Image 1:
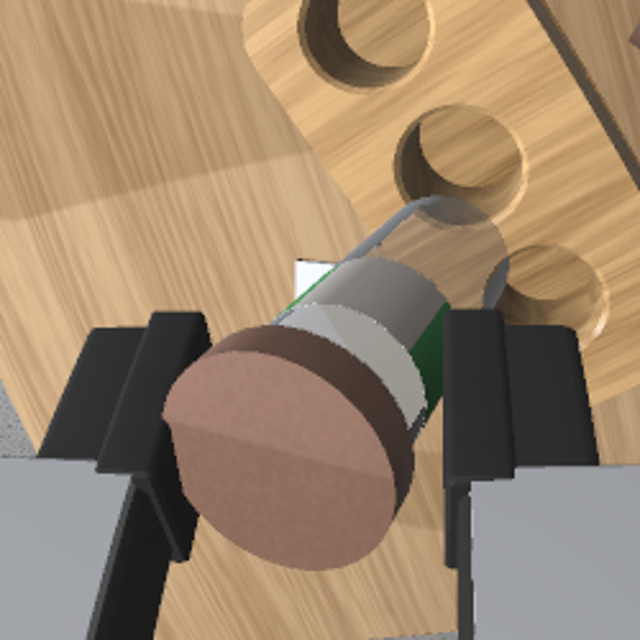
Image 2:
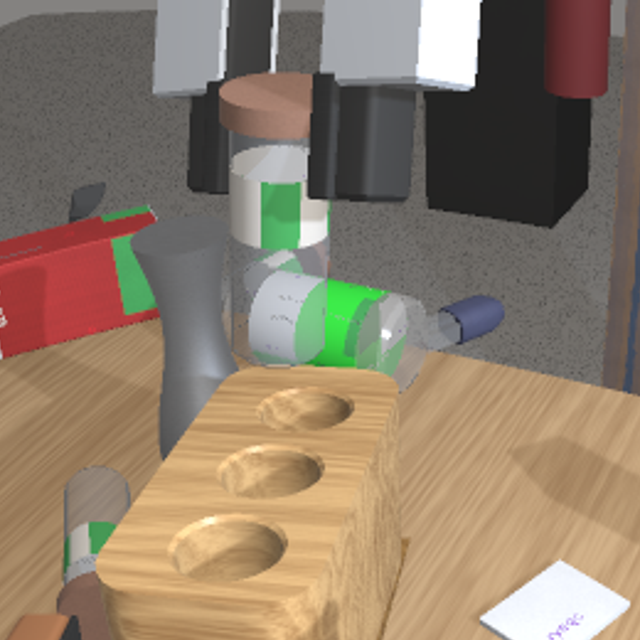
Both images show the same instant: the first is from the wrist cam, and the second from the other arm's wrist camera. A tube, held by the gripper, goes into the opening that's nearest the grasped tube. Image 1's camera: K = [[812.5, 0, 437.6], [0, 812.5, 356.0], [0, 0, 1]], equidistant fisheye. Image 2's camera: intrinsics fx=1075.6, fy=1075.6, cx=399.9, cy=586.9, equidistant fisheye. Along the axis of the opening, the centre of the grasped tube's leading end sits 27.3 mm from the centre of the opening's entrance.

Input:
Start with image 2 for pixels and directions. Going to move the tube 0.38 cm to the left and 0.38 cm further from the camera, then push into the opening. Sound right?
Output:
Not yet. That move goes the wrong way. Tilt the tube's tail end 4° to the left and 9° further from the camera, pivoting on its leading end. Move the tube 0.38 cm to the left and 0.38 cm nearer to the camera. Then push it straight in.

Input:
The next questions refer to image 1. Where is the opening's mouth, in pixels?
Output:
[460, 170]

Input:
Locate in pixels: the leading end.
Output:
[445, 257]

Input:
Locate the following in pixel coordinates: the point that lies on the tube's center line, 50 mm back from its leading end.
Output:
[297, 437]

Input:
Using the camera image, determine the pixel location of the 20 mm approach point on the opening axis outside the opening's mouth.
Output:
[447, 206]

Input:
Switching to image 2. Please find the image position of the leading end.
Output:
[277, 345]

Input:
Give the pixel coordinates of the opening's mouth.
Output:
[270, 470]

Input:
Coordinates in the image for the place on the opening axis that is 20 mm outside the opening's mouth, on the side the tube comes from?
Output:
[262, 386]

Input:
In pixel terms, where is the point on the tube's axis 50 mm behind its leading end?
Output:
[282, 118]

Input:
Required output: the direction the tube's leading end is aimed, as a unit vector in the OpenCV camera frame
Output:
[-0.08, 0.71, 0.70]

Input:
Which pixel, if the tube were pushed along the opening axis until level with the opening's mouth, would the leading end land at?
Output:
[286, 459]

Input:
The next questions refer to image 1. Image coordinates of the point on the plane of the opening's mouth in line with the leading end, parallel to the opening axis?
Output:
[463, 199]

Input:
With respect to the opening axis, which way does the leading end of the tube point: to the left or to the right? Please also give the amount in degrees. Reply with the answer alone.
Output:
right, 10°

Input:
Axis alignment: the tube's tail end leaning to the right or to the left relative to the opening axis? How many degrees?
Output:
left, 10°
